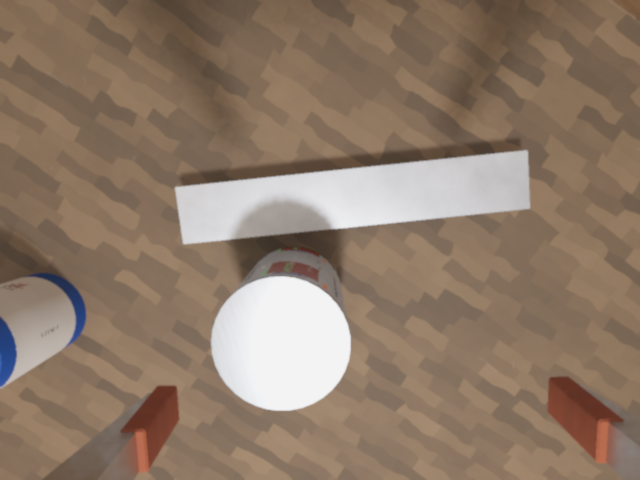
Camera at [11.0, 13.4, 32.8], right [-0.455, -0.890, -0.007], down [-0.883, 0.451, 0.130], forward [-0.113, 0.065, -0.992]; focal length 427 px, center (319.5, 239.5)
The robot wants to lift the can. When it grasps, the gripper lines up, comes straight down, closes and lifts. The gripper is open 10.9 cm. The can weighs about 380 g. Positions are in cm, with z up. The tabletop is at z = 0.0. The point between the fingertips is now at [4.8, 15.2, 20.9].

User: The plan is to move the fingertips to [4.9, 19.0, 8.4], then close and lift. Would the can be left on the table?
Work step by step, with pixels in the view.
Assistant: Open fingertips: [193, 321] and [377, 317]
Their height above the table: 8.4 cm
Way in: clear.
The fingers overlap it by 2.6 cm from their tips.
Width at the pads: 7.3 cm
Once gripped, the pads press on it head-on.
Weight: about 380 g
Center of mass: [288, 313], 0.6 cm horizontally from the middle of where it's gripped
The pads can hold that.
Answer: No

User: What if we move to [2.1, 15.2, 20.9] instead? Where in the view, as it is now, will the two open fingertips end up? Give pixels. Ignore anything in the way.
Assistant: [222, 477] and [582, 470]

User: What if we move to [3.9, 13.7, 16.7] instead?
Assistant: [259, 351] and [536, 345]

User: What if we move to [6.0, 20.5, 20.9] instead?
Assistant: [9, 444] and [370, 436]

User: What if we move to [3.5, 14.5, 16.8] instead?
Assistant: [246, 369] and [524, 363]

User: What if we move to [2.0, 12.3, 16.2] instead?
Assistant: [313, 371] and [581, 365]

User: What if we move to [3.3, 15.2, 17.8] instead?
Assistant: [226, 394] and [519, 388]

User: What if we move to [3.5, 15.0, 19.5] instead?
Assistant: [217, 411] and [546, 404]

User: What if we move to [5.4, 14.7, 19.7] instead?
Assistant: [196, 361] and [535, 354]
